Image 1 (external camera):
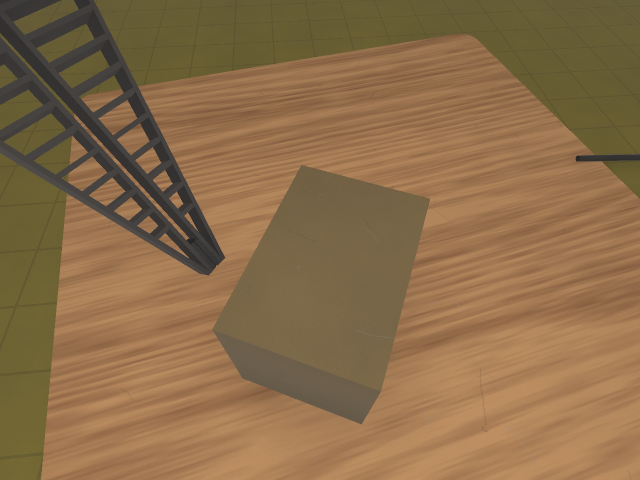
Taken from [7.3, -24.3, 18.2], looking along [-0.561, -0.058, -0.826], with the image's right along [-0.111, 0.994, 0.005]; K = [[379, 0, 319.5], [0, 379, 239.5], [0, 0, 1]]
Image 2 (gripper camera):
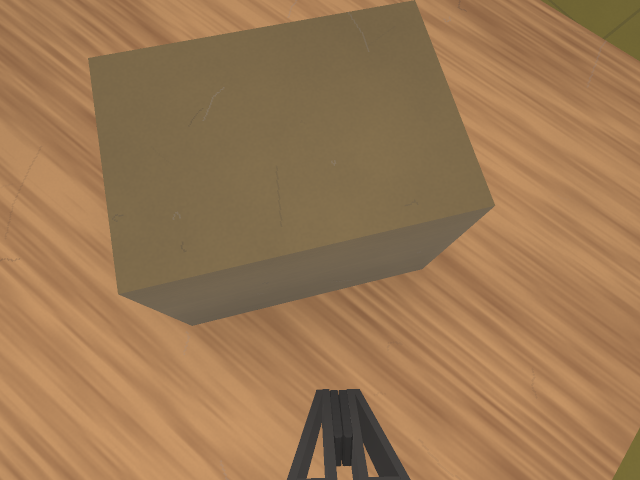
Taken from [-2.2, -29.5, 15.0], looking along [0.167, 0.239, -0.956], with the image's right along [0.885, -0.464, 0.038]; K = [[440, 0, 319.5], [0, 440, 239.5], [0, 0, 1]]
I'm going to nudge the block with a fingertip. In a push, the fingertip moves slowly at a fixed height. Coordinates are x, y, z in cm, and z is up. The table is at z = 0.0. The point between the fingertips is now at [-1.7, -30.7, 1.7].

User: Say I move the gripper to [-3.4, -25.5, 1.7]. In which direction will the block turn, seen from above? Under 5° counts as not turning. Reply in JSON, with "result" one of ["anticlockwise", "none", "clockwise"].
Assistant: {"result": "clockwise"}

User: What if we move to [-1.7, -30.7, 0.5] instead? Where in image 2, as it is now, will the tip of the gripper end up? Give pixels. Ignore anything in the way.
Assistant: [334, 401]

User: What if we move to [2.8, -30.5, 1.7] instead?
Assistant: [465, 322]
